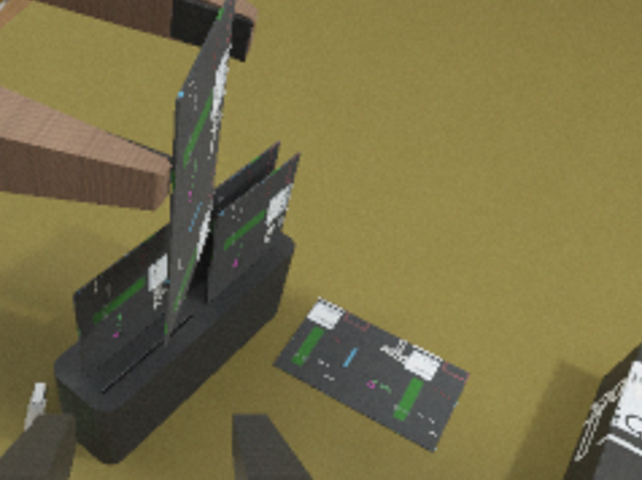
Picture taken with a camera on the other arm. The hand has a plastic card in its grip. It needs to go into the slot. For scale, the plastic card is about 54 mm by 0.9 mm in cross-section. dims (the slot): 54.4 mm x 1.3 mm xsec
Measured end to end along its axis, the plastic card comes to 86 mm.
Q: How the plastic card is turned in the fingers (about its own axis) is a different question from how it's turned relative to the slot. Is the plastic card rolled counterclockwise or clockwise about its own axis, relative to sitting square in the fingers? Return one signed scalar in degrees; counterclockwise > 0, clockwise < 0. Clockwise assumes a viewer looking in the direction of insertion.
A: 6
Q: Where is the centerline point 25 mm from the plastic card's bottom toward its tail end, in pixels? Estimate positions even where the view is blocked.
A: (192, 230)
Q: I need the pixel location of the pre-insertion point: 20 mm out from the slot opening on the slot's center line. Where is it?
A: (149, 323)
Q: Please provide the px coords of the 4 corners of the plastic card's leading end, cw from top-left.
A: (205, 233), (207, 234), (167, 344), (164, 343)
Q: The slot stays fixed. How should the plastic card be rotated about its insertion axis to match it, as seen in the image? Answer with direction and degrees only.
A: clockwise 26 degrees
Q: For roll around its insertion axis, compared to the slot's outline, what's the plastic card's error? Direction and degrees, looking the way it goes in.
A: Counterclockwise 26°
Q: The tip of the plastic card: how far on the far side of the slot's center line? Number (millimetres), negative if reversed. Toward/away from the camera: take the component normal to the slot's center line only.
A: -10.2
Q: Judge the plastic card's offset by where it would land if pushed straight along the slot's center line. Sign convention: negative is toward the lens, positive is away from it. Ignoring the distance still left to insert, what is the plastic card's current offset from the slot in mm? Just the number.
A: -10.2
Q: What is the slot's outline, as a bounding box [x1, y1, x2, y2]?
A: [102, 315, 191, 392]
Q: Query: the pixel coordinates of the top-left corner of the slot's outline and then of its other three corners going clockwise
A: (102, 390), (189, 315), (191, 317), (105, 392)
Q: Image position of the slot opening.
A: (149, 352)
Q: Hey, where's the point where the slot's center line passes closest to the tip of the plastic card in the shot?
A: (150, 261)
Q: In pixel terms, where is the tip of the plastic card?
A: (187, 285)
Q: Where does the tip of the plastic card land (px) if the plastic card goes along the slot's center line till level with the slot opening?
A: (179, 374)
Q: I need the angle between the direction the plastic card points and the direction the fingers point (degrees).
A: 85 deg
